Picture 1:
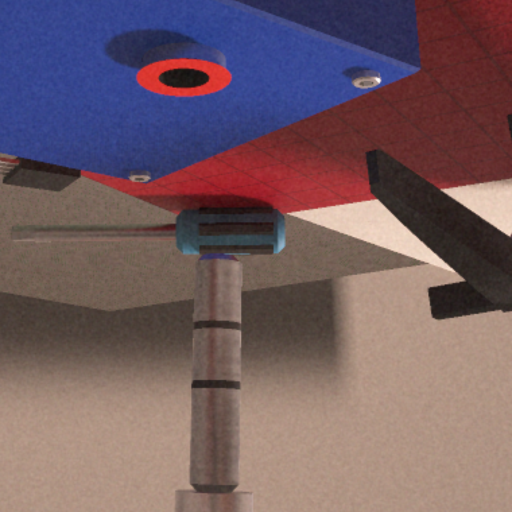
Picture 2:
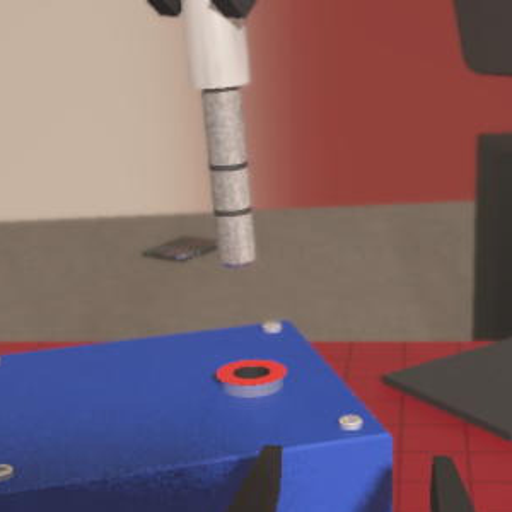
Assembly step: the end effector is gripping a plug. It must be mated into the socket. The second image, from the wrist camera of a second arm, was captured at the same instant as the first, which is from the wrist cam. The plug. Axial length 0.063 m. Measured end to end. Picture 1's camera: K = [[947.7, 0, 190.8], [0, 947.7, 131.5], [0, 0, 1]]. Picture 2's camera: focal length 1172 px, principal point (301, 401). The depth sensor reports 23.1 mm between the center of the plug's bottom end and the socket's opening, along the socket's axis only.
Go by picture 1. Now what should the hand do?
Move the plug 4.6 mm to the left and 7.6 mm toward the viewer. Then slide it straight in.
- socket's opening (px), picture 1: (183, 78)
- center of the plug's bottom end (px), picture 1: (218, 256)
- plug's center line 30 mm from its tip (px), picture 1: (214, 491)
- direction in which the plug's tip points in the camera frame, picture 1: [0.03, -0.95, 0.31]
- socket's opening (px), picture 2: (251, 372)
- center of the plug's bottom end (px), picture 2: (237, 264)
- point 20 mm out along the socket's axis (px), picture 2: (246, 267)
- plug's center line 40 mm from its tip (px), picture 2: (213, 18)
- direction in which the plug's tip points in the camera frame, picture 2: [0.07, 0.92, 0.39]
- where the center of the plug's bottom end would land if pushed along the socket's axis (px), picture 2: (244, 390)
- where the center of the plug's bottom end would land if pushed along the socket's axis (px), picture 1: (216, 98)
